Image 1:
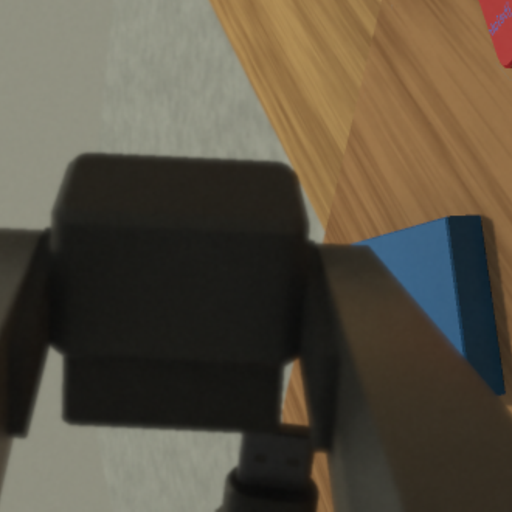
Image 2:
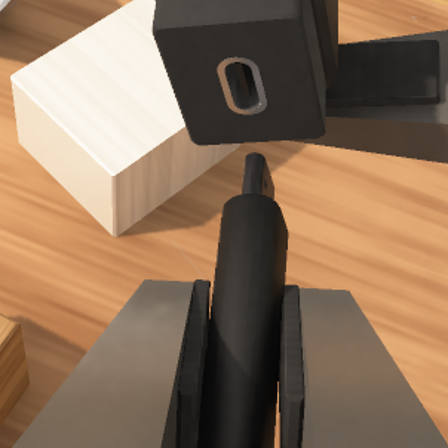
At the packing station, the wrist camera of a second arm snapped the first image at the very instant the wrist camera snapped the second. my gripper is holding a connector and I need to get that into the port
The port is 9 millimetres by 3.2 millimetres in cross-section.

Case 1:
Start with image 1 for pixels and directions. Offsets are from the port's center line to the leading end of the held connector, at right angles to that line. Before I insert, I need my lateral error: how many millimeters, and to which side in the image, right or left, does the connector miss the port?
12.1 mm, right

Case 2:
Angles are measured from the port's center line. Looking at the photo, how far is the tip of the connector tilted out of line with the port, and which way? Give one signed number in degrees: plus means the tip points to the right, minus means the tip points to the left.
3°

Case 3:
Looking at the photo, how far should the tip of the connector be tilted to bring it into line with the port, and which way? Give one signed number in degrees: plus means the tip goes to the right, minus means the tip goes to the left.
-3°

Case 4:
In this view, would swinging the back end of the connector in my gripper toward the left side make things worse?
Yes
